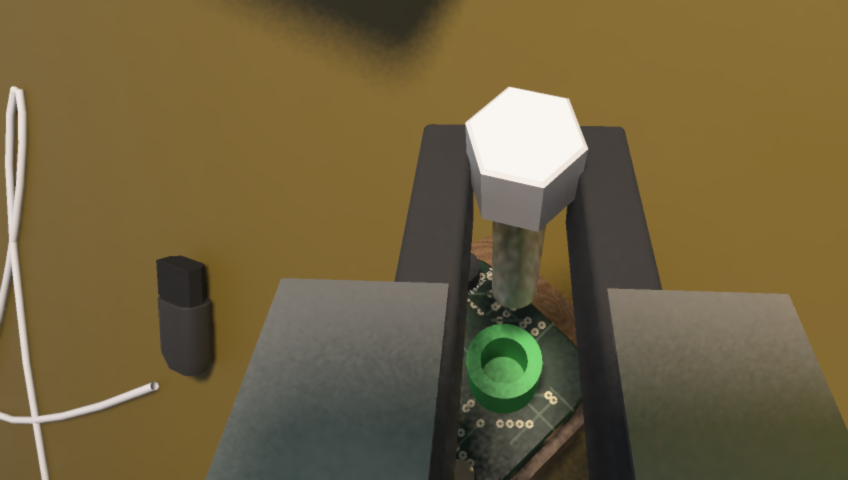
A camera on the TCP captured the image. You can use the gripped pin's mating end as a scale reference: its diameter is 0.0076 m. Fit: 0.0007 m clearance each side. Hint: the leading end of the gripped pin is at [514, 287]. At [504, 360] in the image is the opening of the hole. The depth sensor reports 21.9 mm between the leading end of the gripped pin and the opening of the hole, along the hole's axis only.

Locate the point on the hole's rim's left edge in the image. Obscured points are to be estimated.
[480, 360]

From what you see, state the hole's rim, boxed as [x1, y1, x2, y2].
[480, 337, 527, 383]

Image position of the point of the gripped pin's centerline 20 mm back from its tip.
[518, 235]

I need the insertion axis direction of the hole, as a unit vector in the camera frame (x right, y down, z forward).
[0.08, 0.38, 0.92]

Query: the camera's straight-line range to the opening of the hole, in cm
15.3 cm

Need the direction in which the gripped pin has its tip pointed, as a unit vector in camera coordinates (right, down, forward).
[0.07, 0.44, 0.89]

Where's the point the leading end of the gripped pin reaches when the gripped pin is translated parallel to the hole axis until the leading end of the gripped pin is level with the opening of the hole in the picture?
[511, 323]

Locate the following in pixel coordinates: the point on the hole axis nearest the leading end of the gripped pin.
[505, 329]

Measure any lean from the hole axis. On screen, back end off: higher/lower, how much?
Higher, 4.1°

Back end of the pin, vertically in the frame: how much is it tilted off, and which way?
4.1°, up

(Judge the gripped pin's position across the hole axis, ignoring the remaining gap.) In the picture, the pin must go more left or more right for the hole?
More left

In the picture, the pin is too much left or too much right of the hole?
Too much right

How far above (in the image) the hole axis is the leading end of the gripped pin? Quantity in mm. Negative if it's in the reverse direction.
7

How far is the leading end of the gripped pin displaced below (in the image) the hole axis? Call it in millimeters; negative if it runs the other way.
-7

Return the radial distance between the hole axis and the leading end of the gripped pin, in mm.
7
